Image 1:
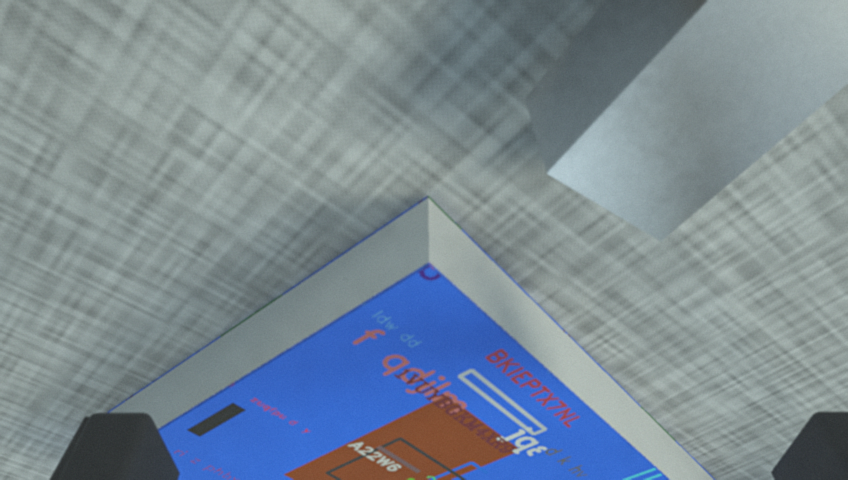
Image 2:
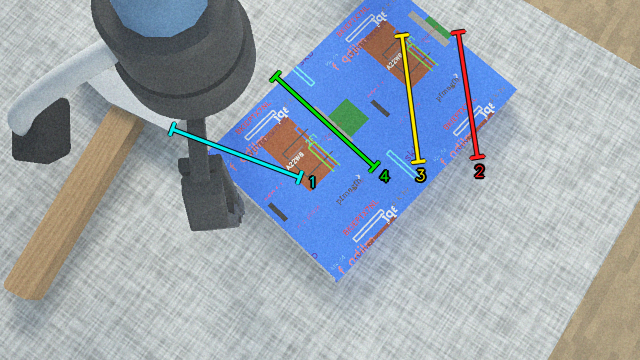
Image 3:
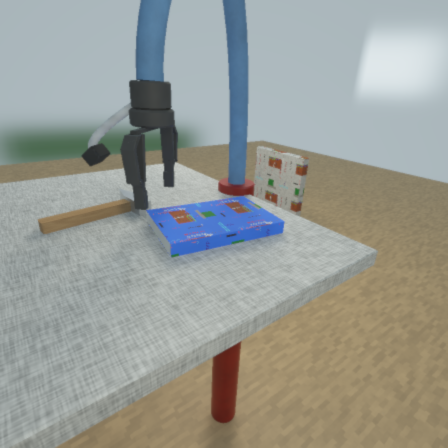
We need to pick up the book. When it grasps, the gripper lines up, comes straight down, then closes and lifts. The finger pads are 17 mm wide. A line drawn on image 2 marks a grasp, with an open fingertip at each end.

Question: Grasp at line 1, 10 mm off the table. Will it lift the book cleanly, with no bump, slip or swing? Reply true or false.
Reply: false

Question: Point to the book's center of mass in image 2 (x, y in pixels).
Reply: (362, 125)
